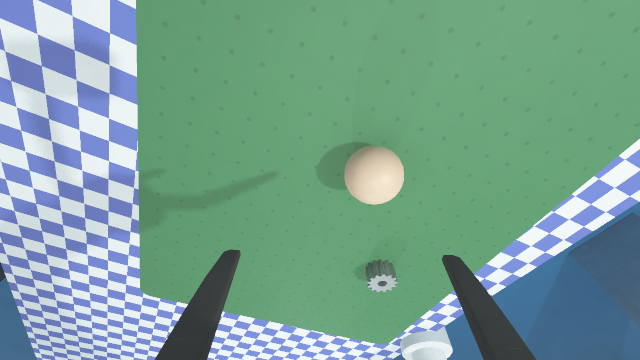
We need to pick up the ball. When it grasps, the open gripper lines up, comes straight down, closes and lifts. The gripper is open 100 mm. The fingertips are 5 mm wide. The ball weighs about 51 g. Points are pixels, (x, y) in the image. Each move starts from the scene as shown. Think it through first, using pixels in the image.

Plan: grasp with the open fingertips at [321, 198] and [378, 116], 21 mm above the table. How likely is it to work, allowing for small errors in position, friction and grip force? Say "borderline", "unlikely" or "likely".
Way in: clear.
The fingers overlap it by 16 mm from their tips.
They only catch its edge, so the first finger pushes it aside.
Answer: unlikely

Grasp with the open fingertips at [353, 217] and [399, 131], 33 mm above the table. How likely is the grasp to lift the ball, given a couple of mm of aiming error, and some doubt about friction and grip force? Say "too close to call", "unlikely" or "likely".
Way in: clear.
The fingers overlap it by 21 mm from their tips.
Width at the pads: 52 mm
Once gripped, the pads press on it about 10° from head-on.
Weight: about 51 g
Center of mass: [373, 175], 1 mm horizontally from the middle of where it's gripped
The pads can hold that.
Answer: likely

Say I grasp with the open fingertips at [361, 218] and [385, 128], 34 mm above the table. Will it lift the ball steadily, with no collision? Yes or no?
Way in: clear.
The fingers overlap it by 21 mm from their tips.
Width at the pads: 51 mm
Once gripped, the pads press on it about 10° from head-on.
Weight: about 51 g
Center of mass: [373, 175], 3 mm horizontally from the middle of where it's gripped
The pads can hold that.
Answer: Yes
